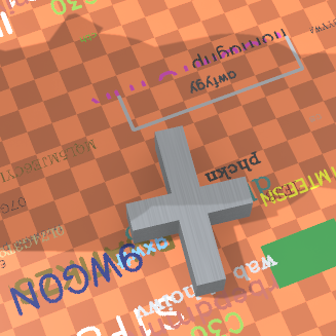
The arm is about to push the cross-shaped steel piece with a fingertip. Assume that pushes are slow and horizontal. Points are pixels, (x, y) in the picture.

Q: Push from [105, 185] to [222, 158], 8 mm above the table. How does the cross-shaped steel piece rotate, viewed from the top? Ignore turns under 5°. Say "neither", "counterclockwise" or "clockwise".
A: clockwise

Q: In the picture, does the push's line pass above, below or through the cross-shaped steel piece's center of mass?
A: Above it

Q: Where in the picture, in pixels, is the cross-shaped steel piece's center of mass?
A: [188, 210]

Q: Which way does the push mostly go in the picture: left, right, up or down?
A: right
